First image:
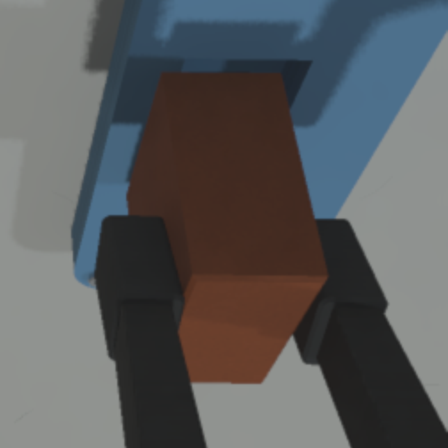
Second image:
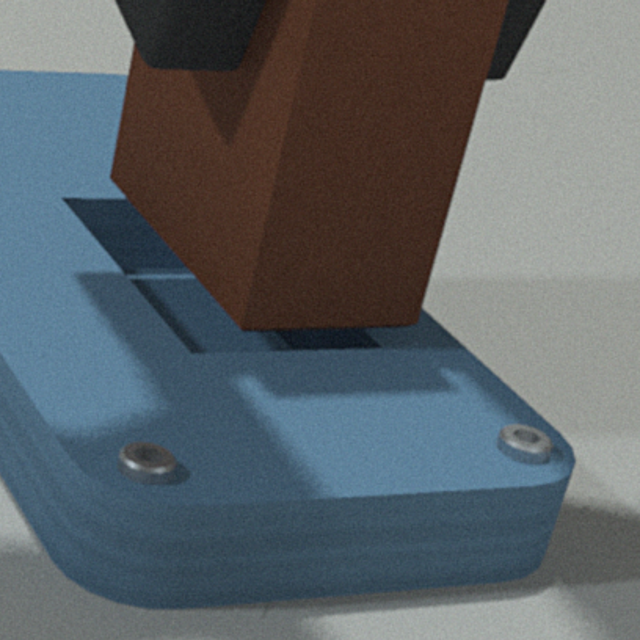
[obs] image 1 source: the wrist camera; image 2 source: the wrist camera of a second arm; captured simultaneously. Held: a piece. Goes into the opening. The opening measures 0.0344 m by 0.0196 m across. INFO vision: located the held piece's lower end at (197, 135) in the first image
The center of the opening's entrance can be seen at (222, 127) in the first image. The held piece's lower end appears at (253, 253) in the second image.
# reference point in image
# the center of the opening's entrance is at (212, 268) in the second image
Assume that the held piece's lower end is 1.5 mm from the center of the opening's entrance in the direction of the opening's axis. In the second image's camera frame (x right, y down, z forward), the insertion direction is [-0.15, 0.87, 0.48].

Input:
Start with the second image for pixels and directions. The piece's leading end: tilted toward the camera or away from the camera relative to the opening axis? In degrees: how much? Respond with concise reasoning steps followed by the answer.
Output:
If it were straight, the piece would be seen about 68° from end-on
It's seen about 67° from end-on
Its back end leans 68 - 67 = 1° toward the camera, so its leading end points away from the camera
Final answer: Away, 1 deg

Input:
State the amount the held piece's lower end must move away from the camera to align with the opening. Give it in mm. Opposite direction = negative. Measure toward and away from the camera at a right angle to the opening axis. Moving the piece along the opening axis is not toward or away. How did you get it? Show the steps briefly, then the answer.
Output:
The second image: leading end at (253, 253), opening at (212, 268)
The first image: leading end at (197, 135), opening at (222, 127)
Let g be the gap along the axis, d the offset away from the second image's camera, and s the offset to the right in the second image
s ≈ 3.6 mm
In the second image it looks 2.3 mm out along the axis: 0.92 g + 0.39 d = 2.3
In the first image it looks -4.2 mm across the axis (right is positive): -0.75 d - 0.66 s = -4.2
Solving: g = 1.5 mm, d = 2.4 mm
Final answer: -2.4

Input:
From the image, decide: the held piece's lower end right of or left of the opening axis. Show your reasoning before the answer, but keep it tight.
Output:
Leading end at (253, 253), opening at (212, 268)
Gap along the axis ≈ 1.5 mm
Pushed straight in, it lands at (250, 266)
Its miss has a component of 36.5 px right
Scale that way ≈ 10.2 px/mm
Offset = 36.5 / 10.2 = 3.6 mm
Final answer: Right
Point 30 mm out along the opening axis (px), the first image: (249, 283)
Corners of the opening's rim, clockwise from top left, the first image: (185, 58), (313, 60), (254, 186), (145, 184)
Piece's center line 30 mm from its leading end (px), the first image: (223, 291)
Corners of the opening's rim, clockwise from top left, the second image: (60, 197), (230, 198), (383, 348), (191, 353)
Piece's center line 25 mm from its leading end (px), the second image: (309, 7)
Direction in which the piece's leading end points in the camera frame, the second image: [-0.15, 0.86, 0.49]
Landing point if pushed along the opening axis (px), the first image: (195, 128)
